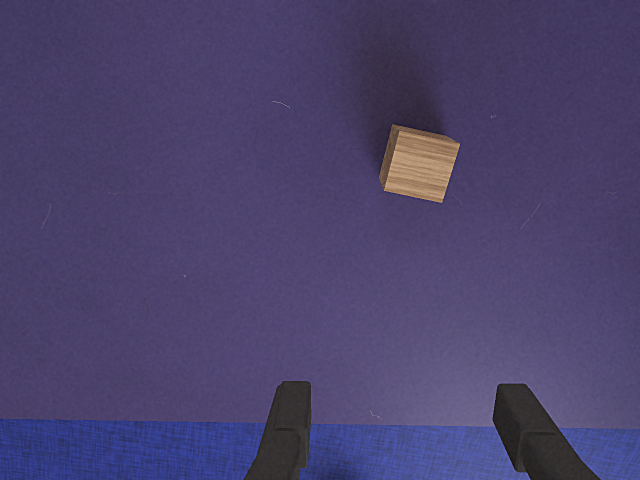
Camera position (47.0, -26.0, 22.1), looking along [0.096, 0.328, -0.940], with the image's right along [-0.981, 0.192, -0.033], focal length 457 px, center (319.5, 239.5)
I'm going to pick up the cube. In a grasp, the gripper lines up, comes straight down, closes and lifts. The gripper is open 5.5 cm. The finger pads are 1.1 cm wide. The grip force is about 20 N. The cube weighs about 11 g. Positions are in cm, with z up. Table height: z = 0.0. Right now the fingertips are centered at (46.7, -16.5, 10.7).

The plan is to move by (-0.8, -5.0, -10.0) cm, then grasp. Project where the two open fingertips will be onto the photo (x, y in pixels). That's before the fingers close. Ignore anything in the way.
(316, 170) and (434, 169)

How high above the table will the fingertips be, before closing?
0.7 cm

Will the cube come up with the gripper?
No
